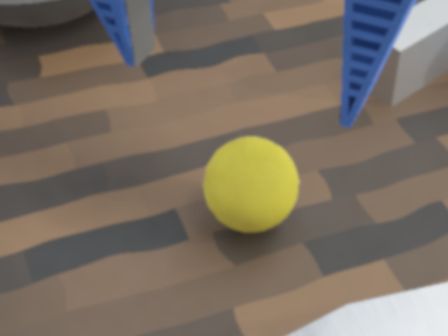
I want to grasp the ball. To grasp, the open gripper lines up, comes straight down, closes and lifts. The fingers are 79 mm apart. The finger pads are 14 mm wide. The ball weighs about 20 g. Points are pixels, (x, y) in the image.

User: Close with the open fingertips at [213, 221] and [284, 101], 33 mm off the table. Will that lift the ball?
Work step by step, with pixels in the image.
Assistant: Way in: clear.
The fingers overlap it by 7 mm from their tips.
They meet a corner or a slope.
That's too steep for friction to hold.
Answer: No.
